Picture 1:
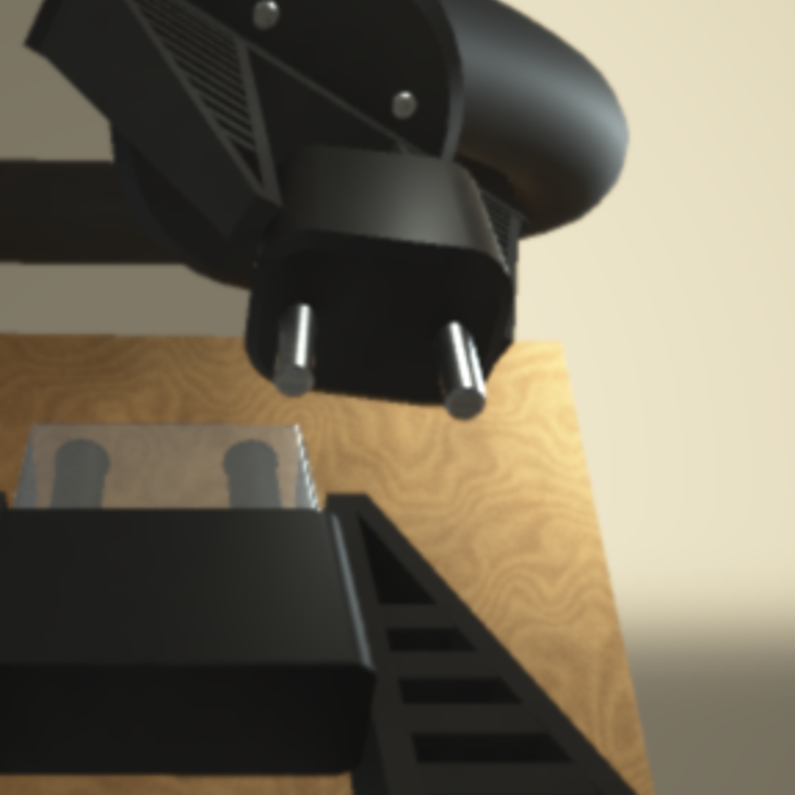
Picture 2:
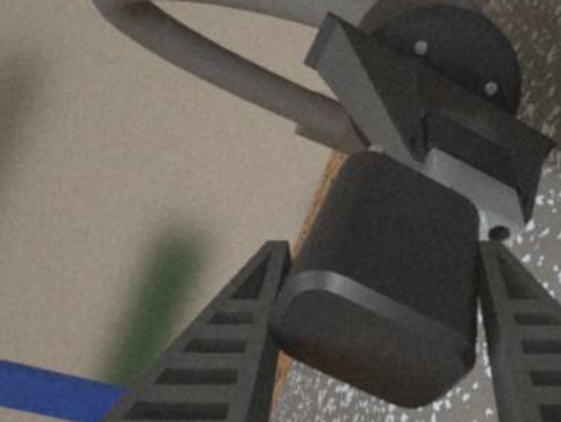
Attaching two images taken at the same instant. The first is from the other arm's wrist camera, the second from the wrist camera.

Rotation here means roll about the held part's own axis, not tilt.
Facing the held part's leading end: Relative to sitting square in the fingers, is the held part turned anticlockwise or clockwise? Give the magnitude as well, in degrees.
27° anticlockwise
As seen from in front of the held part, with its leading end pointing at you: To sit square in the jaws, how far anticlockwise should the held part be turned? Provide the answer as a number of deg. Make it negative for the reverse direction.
-27
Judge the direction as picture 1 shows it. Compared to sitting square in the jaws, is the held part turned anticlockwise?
yes
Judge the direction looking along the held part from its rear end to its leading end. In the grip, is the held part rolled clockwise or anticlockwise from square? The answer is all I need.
clockwise
